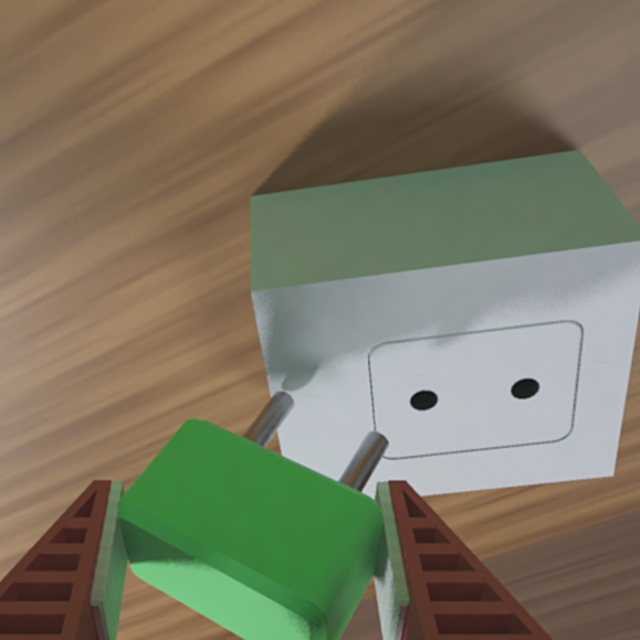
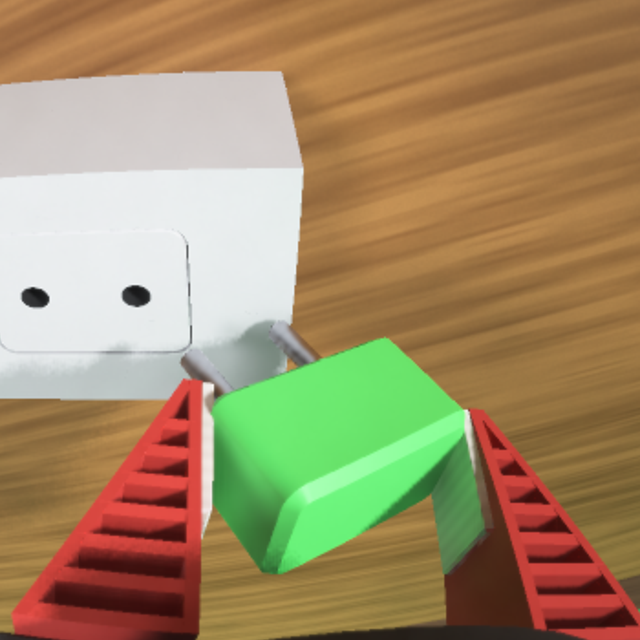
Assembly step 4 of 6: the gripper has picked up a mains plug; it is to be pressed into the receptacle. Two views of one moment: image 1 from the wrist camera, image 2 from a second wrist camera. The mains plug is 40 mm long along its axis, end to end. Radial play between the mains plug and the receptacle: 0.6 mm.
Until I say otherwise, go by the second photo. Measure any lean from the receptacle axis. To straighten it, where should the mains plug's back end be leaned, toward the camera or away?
It should be leaned away from the camera.

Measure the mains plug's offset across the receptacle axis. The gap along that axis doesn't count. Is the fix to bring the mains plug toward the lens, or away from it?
Toward the lens, 2.0 mm.

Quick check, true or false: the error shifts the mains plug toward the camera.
False

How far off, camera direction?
2.0 mm too far from the camera.

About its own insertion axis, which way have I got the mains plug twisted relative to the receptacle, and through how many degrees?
Clockwise, through 9 degrees.

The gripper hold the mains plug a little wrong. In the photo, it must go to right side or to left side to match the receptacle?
Left side

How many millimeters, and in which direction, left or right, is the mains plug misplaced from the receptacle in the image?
27.7 mm, right

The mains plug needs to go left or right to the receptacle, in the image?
Left

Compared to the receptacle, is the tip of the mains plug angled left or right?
Left.
